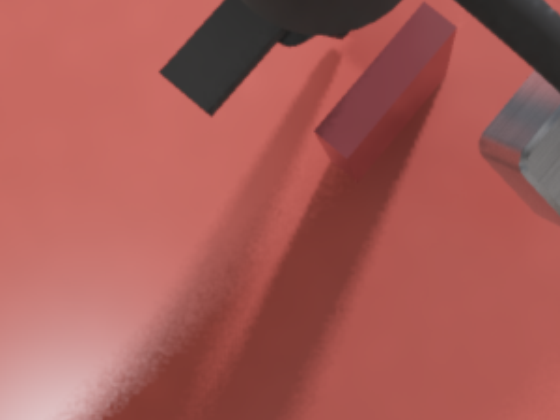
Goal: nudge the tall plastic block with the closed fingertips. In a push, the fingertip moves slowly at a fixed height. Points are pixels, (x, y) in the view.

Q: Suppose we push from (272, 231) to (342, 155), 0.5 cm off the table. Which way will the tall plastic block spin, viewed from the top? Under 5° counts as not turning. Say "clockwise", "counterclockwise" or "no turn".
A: no turn
